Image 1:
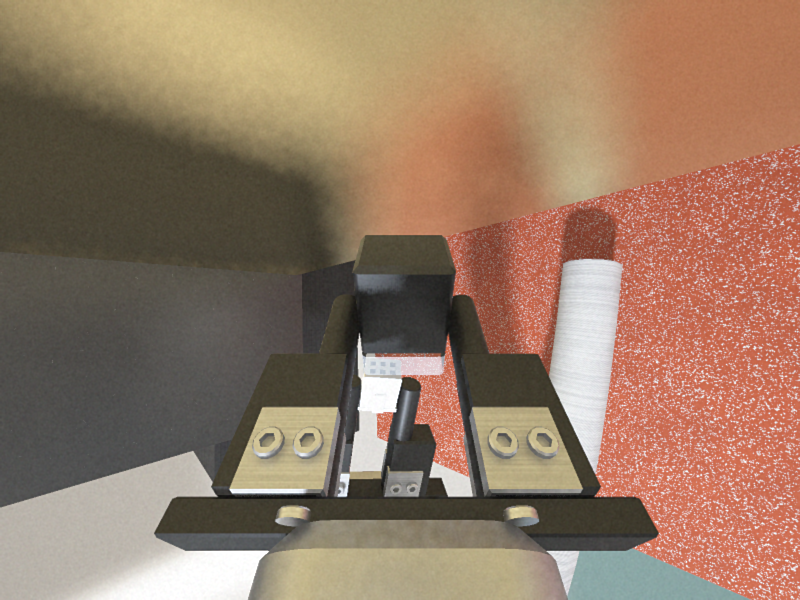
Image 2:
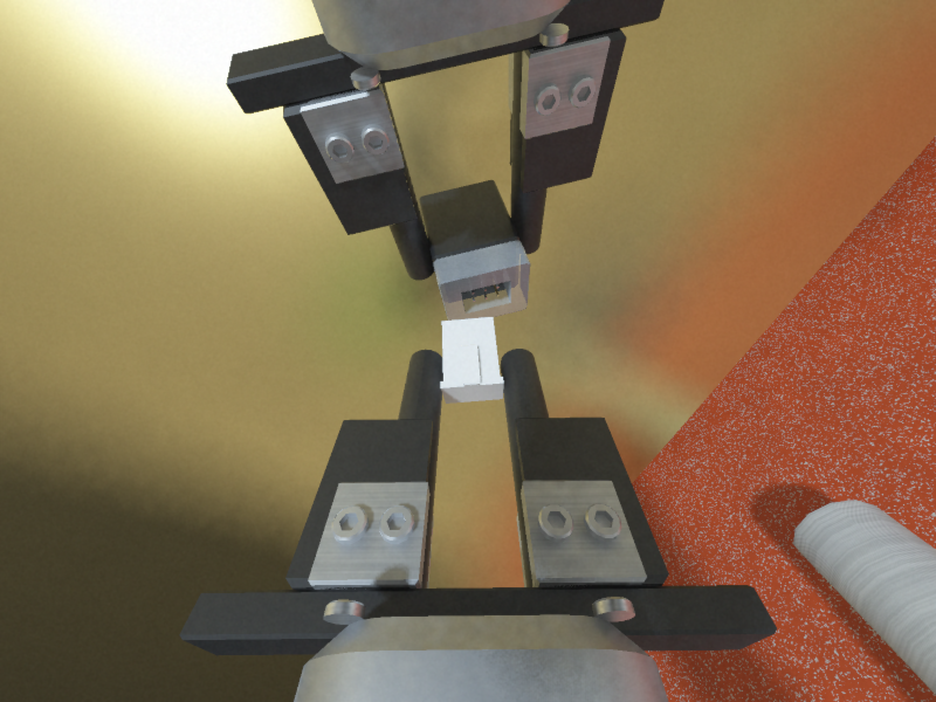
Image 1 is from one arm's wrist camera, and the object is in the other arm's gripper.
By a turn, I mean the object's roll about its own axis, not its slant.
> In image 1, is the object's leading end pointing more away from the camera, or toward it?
toward
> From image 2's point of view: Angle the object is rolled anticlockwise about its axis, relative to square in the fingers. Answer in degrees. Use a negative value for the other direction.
+3
